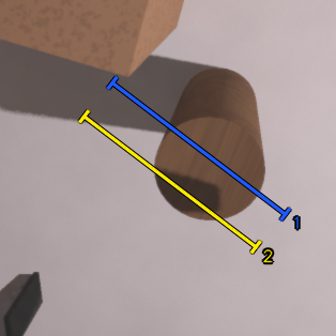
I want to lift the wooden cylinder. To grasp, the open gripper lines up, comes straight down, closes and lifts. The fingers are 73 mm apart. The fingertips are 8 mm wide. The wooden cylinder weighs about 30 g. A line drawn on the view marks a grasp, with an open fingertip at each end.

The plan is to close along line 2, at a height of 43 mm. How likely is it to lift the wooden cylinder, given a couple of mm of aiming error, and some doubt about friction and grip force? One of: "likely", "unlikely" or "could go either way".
unlikely
